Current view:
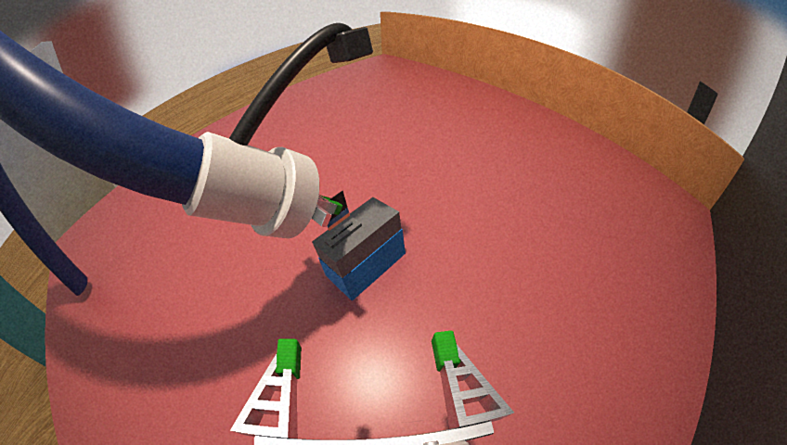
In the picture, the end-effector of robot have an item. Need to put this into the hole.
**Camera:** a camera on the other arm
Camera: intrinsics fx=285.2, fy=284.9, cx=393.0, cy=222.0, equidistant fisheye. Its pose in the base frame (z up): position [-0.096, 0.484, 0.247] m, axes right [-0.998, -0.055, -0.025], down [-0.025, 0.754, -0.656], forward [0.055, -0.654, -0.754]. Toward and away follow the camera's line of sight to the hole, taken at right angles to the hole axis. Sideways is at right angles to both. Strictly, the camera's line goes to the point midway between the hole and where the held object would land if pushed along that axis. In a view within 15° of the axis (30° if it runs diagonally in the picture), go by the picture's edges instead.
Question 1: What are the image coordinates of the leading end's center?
[339, 222]
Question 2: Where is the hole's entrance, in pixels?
[342, 231]
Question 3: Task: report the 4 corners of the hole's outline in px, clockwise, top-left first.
[331, 238], [352, 223], [353, 223], [332, 239]
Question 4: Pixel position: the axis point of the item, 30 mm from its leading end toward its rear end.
[331, 199]
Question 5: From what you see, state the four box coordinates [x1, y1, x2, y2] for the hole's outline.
[331, 223, 353, 239]
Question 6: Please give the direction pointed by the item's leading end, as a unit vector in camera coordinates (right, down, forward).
[0.10, 0.71, 0.70]
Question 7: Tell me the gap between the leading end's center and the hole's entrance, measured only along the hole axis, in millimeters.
11.8 mm
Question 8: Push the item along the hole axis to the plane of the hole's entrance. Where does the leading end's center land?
[342, 231]
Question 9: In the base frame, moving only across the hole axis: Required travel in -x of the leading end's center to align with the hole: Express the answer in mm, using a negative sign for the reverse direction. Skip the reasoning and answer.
0.0
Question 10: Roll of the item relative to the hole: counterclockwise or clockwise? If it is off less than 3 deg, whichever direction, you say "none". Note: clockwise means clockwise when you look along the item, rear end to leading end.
none
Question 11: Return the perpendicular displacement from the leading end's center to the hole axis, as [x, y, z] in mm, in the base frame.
[0.0, 0.0, 0.0]
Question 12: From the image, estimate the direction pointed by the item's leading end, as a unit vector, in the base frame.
[-0.08, 0.07, -0.99]
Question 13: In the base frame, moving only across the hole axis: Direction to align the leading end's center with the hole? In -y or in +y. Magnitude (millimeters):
0.0 mm
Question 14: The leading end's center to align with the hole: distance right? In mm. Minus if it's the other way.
0.0
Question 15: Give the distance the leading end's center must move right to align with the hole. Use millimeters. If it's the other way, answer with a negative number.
0.0
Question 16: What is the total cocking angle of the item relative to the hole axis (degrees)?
0.0 deg
